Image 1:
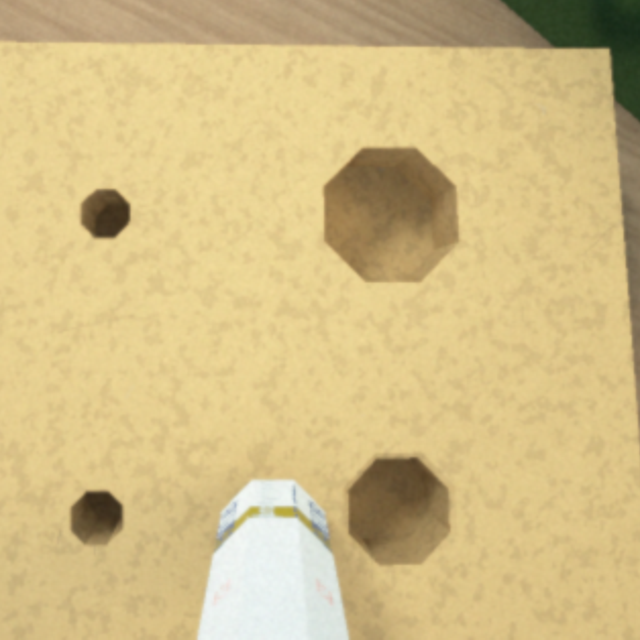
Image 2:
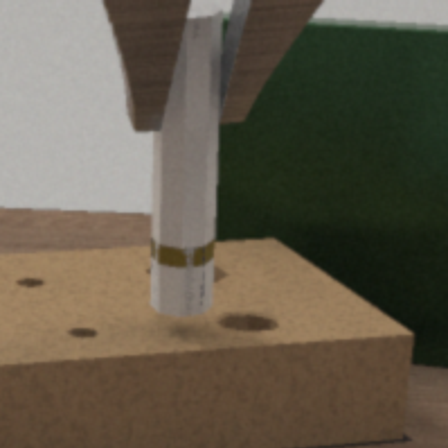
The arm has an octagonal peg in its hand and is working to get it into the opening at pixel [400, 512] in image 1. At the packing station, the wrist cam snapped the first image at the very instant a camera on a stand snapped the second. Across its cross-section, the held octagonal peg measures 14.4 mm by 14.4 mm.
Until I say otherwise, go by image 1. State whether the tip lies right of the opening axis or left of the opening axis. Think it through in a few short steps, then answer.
Tip at (273, 533), opening at (400, 512)
Gap along the axis ≈ 5.8 mm
Pushed straight in, it lands at (270, 524)
Its miss has a component of 129.5 px left
Scale that way ≈ 6.76 px/mm
Offset = 129.5 / 6.76 = 19.2 mm
Final answer: left

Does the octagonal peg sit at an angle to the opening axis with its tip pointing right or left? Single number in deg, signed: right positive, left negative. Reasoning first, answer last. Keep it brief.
Tip at (273, 533)
30 mm back along its center line: (273, 623)
If it were straight, that would be at (289, 597)
The difference has a component of 16.5 px left
At about 9.3 px/mm, that's 16.5 / 9.3 = 1.8 mm
Its rear end leans asin(1.8 / 30) = 3° that way, so its tip points right
Final answer: 3

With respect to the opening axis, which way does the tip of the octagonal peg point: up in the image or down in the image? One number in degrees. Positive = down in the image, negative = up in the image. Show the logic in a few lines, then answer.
Tip at (273, 533)
30 mm back along its center line: (273, 623)
If it were straight, that would be at (289, 597)
The difference has a component of 25.5 px down in the image
At about 10.0 px/mm, that's 25.5 / 10.0 = 2.6 mm
Its rear end leans asin(2.6 / 30) = 5° that way, so its tip points up in the image
Final answer: -5

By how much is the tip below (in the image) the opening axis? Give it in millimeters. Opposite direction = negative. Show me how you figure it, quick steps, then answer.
Tip at (273, 533), opening at (400, 512)
Gap along the axis ≈ 5.8 mm
Pushed straight in, it lands at (270, 524)
Its miss has a component of 10.6 px down in the image
Scale that way ≈ 7.17 px/mm
Offset = 10.6 / 7.17 = 1.5 mm
Final answer: 1.5
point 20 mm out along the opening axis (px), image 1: (431, 545)
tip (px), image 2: (181, 304)
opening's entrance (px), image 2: (248, 321)
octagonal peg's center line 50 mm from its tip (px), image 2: (186, 103)
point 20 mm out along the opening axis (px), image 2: (253, 242)
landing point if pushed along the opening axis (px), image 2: (180, 327)
